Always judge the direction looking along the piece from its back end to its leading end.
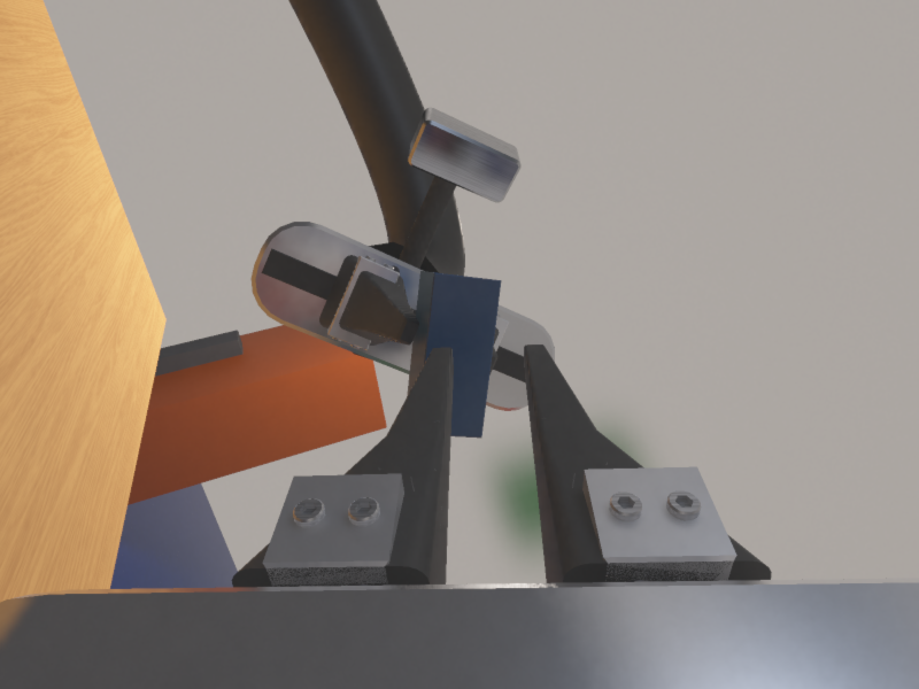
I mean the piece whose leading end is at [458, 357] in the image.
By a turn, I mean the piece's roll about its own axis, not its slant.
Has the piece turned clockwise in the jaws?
yes
